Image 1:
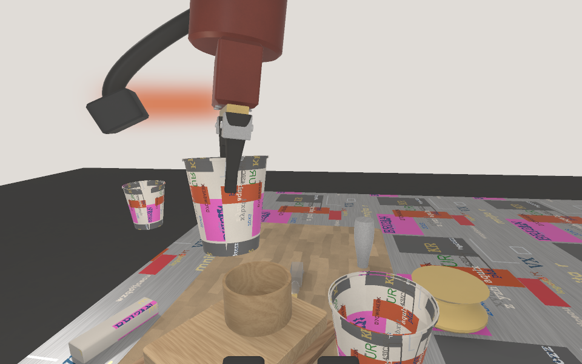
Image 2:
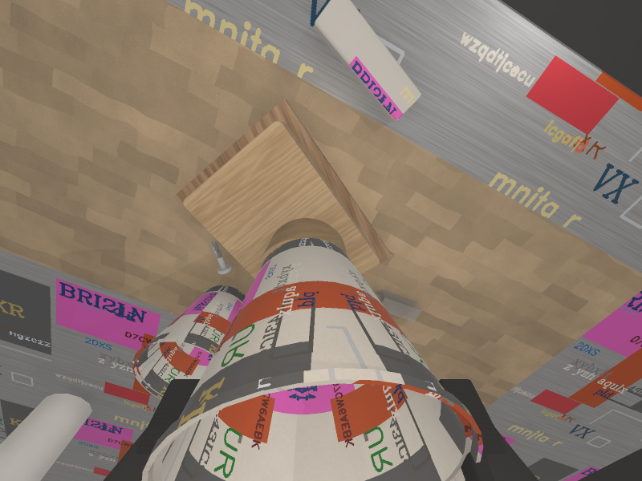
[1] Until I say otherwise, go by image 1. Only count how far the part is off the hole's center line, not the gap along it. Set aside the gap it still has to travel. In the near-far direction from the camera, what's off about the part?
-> It's too far from the camera.
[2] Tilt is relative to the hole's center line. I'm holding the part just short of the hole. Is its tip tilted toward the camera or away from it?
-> Toward the camera.
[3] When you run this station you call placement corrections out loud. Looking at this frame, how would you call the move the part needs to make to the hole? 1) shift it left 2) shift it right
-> 2
